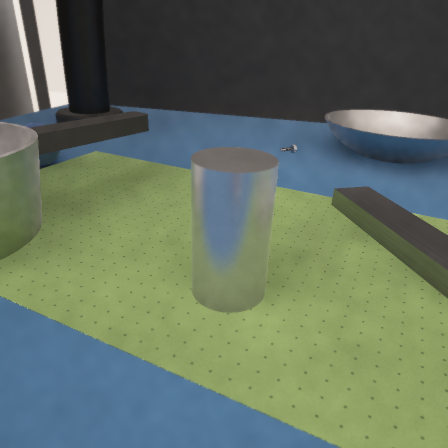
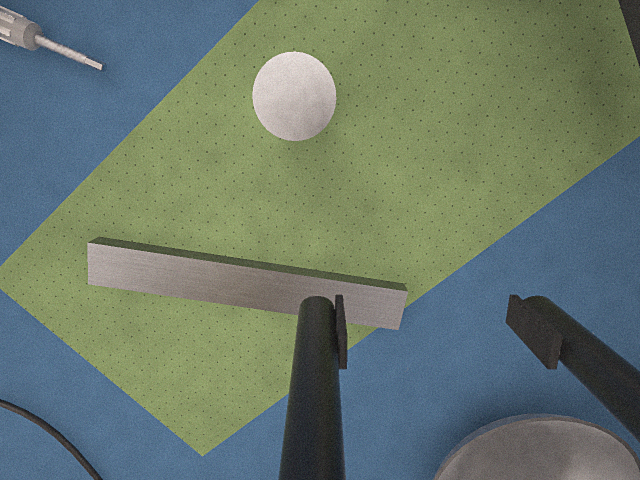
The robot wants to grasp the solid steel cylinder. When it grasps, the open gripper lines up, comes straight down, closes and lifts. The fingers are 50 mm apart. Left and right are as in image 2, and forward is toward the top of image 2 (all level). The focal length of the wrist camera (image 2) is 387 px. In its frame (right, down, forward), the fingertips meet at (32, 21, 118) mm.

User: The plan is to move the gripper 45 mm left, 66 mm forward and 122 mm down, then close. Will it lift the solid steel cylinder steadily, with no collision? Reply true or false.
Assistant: true
